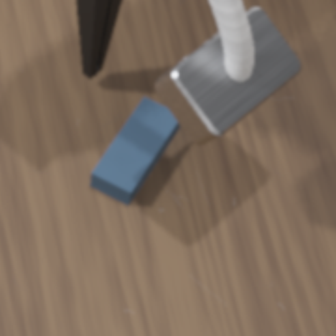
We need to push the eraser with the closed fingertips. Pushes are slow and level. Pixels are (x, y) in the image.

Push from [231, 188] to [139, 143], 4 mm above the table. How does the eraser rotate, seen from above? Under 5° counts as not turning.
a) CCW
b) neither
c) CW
a
